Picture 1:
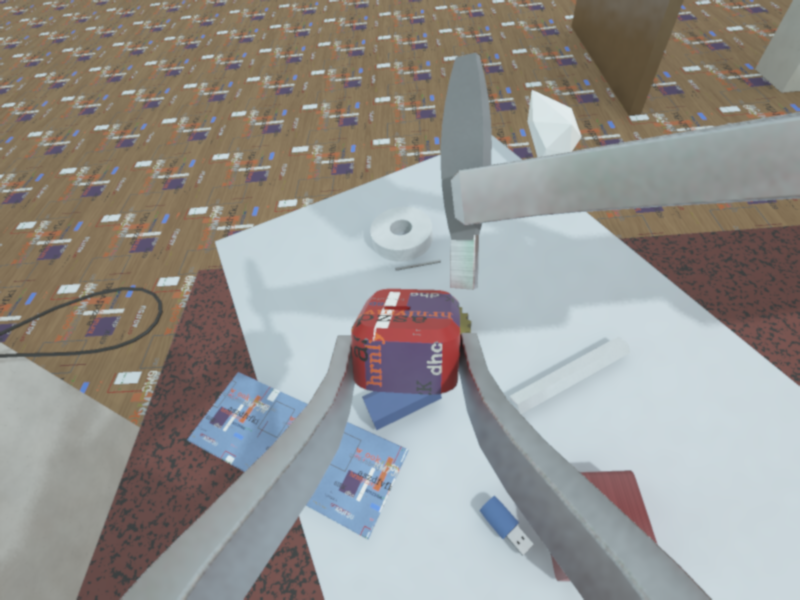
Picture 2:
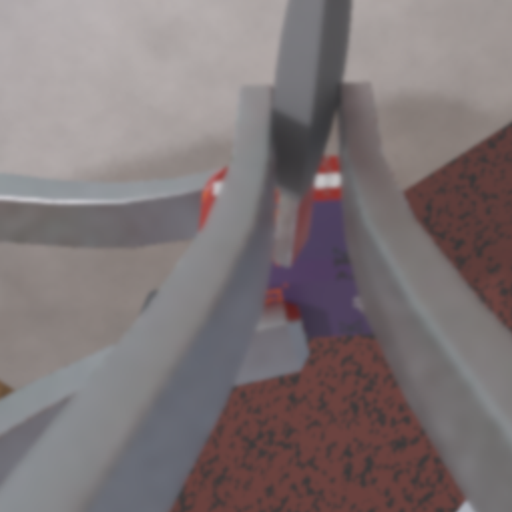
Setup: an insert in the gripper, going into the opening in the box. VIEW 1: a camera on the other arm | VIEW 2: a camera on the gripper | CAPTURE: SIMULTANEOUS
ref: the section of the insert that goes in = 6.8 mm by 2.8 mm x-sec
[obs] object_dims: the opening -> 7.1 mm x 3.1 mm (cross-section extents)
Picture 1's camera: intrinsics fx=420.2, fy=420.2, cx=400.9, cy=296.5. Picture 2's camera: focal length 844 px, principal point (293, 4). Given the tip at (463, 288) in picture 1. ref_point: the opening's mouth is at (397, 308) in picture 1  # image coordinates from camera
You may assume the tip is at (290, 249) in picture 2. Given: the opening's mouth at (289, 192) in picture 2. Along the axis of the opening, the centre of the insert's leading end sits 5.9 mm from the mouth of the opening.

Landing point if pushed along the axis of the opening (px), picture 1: (462, 309)
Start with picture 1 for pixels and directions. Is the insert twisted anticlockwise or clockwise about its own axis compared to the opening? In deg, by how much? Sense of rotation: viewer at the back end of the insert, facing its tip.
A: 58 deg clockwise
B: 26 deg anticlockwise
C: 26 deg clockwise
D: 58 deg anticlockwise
C
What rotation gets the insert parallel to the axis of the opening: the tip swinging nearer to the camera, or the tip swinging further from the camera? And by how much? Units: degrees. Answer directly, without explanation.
Further, 9 deg
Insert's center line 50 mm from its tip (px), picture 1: (467, 75)
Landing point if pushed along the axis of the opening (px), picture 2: (294, 276)
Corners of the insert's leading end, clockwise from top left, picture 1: (449, 287), (454, 286), (478, 288), (473, 289)
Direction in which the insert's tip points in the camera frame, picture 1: [0.01, 0.98, 0.18]
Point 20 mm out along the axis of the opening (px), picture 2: (279, 99)
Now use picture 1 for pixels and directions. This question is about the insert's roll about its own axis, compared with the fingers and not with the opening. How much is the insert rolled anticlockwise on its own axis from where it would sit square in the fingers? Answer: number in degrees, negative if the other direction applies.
-25
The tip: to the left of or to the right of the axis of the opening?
Right
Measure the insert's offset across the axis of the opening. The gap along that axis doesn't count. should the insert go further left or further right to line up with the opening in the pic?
further left
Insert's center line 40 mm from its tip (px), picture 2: (317, 18)
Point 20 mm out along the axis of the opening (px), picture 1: (396, 232)
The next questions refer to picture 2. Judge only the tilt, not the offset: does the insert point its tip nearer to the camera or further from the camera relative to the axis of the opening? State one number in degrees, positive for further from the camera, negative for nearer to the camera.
-1
